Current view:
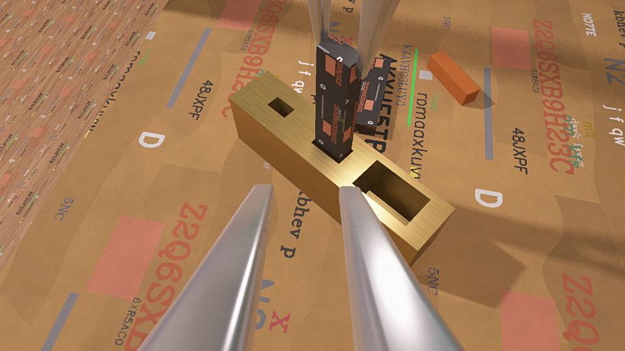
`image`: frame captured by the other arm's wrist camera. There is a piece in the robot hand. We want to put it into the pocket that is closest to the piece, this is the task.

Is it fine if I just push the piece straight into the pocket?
Yes. It's lined up and straight, so slide it straight in.

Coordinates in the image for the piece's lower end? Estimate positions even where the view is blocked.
(333,144)

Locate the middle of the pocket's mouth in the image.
(332,146)

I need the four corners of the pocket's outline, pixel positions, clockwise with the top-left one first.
(310,142), (326,129), (353,150), (338,164)

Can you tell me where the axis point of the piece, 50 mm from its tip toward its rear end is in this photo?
(336,96)

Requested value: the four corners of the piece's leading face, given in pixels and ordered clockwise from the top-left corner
(314,140), (327,130), (351,149), (339,159)

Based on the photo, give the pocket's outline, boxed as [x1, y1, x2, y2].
[310, 129, 353, 164]

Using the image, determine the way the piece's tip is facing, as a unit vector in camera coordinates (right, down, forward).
[0.00, 0.52, 0.86]

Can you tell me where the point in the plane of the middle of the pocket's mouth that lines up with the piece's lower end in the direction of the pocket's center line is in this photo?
(333,145)

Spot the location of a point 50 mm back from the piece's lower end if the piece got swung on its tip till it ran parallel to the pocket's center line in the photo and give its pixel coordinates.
(336,96)

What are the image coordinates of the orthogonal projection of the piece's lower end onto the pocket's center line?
(332,145)

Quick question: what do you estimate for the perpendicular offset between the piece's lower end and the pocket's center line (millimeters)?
1 mm
